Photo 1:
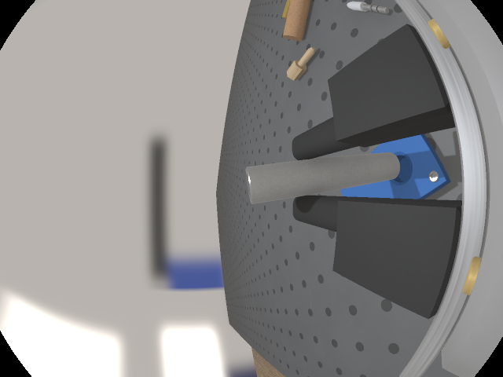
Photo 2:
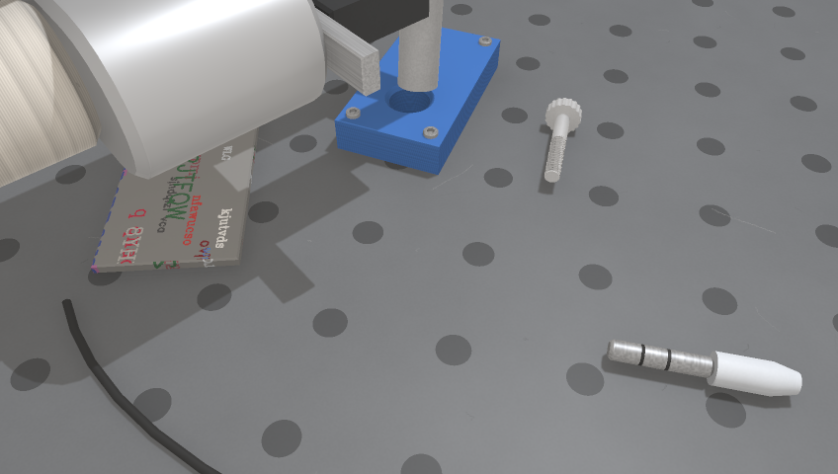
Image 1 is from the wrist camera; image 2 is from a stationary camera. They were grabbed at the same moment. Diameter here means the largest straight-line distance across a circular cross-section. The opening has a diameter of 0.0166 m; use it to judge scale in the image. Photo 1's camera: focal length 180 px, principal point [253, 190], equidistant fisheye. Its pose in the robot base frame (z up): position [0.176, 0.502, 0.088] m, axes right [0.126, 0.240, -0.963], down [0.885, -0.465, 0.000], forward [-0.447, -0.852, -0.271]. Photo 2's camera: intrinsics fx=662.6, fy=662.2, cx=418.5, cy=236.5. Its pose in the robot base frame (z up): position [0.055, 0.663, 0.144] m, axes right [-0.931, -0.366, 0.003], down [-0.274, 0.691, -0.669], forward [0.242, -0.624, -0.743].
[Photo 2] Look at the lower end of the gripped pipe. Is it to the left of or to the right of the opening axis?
Right

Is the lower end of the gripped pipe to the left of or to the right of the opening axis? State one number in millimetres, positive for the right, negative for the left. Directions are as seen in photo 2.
+3

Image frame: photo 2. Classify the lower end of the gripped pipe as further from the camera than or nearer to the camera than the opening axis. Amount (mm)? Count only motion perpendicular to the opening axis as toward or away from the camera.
Further, 1 mm

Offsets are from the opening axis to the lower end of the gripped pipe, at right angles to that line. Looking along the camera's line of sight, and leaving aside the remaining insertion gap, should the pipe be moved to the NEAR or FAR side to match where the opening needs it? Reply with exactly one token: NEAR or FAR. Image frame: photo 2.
NEAR

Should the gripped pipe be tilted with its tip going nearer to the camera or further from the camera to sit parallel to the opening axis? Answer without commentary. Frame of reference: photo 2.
Further

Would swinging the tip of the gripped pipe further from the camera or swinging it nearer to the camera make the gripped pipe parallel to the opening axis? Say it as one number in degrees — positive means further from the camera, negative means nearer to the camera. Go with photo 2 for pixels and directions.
+13.6

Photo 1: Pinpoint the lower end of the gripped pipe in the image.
[390, 165]

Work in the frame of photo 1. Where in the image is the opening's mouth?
[398, 168]

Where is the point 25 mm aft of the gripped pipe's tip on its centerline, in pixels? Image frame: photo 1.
[360, 169]

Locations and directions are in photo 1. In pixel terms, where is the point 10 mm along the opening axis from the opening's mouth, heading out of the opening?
[391, 166]

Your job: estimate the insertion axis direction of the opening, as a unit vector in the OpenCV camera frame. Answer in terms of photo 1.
[0.96, 0.00, 0.27]

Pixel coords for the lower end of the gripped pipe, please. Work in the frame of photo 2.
[417, 84]

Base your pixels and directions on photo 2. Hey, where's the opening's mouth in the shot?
[409, 97]

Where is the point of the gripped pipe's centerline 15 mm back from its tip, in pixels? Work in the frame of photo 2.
[419, 47]

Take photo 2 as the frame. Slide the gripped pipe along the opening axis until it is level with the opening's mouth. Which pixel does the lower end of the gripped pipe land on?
[417, 95]

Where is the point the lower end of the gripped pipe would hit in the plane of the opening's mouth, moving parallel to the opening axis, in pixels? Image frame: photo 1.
[394, 166]

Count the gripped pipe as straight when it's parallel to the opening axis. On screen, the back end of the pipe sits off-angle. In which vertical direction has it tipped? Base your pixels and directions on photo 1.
Down

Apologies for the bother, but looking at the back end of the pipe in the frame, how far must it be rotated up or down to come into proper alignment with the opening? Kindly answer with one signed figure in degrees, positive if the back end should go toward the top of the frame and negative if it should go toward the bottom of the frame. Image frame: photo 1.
+10.9°
